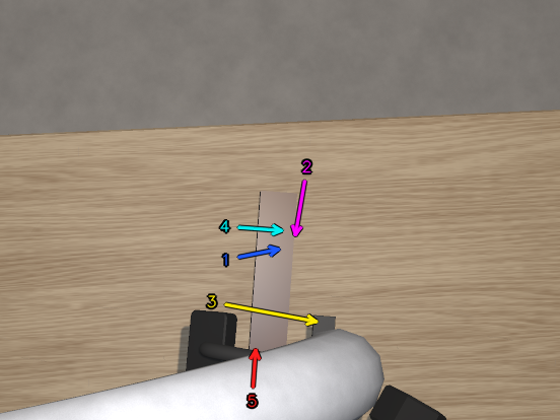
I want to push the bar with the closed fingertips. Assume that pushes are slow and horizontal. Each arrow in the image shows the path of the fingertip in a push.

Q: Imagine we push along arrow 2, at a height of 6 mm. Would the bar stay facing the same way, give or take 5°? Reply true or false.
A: true
